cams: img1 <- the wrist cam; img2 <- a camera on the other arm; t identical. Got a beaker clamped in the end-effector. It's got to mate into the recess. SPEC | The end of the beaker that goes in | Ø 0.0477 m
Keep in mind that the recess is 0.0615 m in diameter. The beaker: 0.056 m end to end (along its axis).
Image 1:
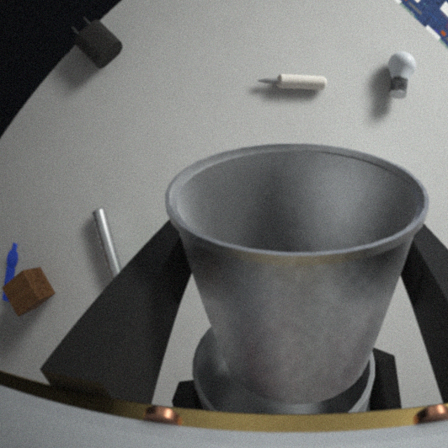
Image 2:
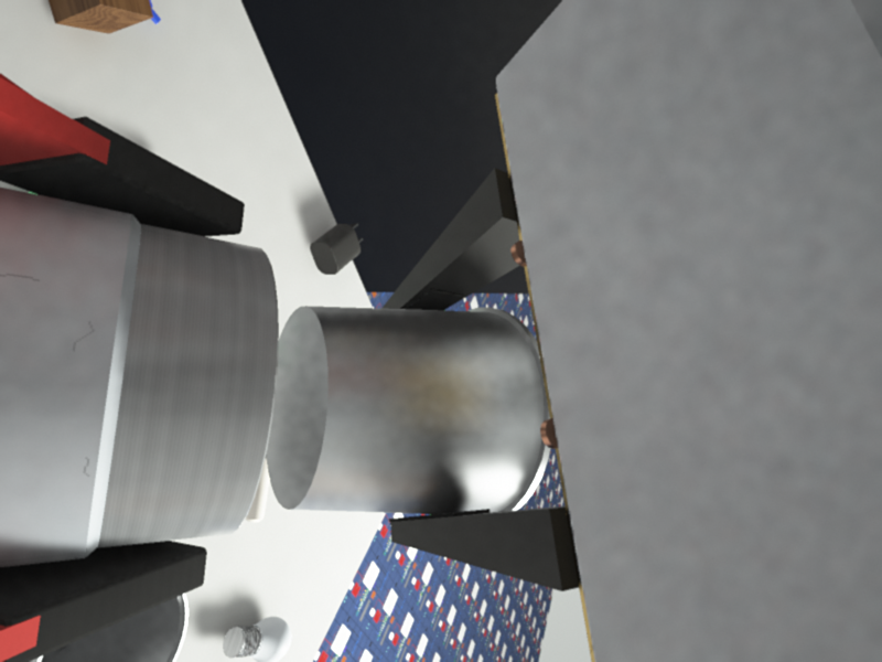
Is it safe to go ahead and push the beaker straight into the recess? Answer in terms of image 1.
Yes. It's lined up and straight, so slide it straight in.
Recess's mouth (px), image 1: (282, 358)
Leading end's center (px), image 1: (296, 342)
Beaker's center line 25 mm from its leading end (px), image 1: (296, 283)
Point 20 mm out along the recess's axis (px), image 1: (281, 318)
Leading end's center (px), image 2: (291, 404)
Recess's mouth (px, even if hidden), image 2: (238, 385)
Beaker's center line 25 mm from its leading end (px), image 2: (385, 407)
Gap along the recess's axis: 12 mm
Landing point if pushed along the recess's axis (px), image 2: (240, 402)
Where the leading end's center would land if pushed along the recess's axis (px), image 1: (296, 364)
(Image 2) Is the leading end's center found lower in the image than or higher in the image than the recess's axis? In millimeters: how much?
4 mm lower
